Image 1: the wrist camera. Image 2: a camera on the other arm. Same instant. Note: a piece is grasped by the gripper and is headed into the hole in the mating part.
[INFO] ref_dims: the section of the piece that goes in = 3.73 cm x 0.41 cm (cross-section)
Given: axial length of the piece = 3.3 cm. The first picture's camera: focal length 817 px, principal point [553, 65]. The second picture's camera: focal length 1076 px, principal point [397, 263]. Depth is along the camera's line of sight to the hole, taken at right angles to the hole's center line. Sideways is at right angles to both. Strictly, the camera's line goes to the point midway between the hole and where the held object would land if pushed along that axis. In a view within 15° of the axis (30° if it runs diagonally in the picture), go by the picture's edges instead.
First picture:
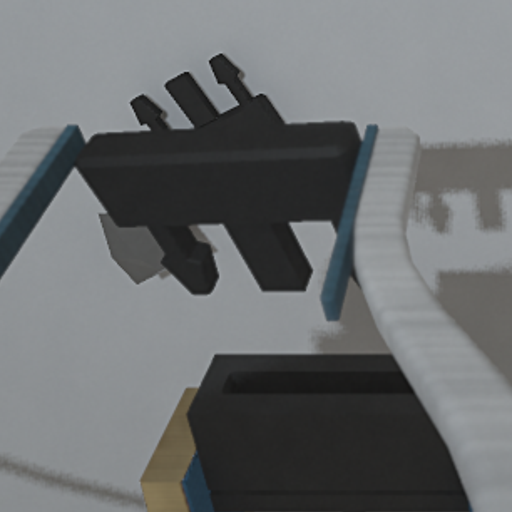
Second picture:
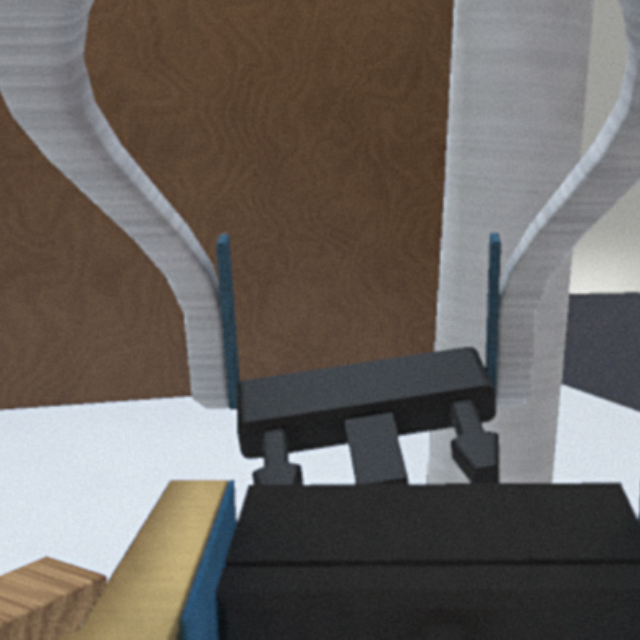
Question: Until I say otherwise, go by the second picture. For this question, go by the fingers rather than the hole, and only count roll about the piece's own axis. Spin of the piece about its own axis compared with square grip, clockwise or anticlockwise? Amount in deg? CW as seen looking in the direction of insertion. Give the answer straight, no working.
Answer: 5 degrees clockwise
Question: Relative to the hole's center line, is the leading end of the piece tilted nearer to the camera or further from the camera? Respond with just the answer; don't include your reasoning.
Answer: further
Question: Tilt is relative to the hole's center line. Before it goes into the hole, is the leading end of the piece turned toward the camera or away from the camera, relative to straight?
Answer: away
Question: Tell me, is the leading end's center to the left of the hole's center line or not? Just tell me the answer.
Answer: yes
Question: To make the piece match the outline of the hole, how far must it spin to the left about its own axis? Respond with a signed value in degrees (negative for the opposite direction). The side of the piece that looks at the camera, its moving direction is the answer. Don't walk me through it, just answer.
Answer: -6
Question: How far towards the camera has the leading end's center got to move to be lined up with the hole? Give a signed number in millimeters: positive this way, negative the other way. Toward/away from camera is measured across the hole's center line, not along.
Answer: 3.8
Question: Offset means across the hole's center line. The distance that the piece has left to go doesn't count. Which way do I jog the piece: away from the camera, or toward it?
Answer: toward
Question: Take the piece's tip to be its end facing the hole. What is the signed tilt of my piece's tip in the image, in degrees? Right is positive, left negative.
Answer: 8°
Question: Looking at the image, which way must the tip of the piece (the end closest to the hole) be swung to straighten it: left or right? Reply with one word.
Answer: left
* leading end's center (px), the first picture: [289, 283]
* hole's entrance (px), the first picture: [336, 382]
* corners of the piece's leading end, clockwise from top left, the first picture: [200, 274], [389, 271], [383, 292], [190, 295]
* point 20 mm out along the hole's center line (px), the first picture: [321, 293]
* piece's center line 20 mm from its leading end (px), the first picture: [244, 200]
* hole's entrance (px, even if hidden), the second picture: [434, 531]
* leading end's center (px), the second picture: [384, 494]
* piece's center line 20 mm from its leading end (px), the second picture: [367, 418]
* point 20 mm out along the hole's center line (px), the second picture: [429, 464]
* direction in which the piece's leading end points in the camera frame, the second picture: [0.14, 0.41, -0.90]
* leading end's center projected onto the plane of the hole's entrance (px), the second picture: [383, 559]
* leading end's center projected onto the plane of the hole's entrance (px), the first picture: [304, 364]
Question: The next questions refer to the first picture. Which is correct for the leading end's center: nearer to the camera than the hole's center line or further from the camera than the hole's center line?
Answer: further
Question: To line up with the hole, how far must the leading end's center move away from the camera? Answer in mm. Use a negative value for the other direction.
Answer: -6.0
